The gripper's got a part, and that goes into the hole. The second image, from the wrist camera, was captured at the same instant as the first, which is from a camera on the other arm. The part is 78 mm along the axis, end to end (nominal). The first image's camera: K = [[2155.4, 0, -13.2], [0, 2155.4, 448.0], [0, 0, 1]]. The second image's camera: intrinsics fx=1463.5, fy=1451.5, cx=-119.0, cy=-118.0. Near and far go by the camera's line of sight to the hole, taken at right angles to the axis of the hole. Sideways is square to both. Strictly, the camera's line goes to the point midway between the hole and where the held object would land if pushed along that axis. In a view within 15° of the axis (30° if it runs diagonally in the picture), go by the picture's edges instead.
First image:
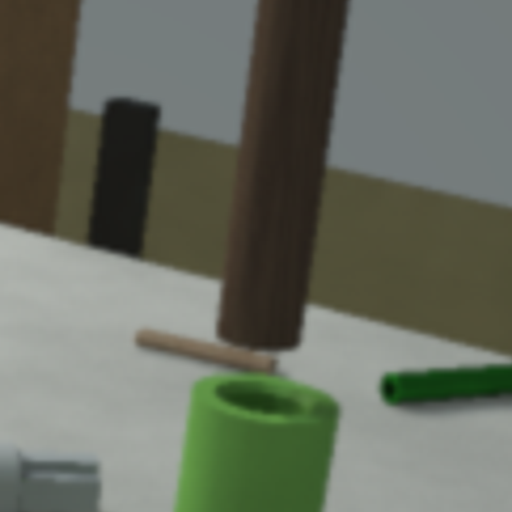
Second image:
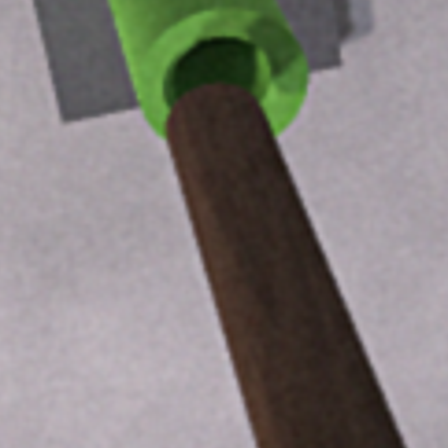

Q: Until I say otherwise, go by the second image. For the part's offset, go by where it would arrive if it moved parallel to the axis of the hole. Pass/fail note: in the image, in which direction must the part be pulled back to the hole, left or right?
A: Right
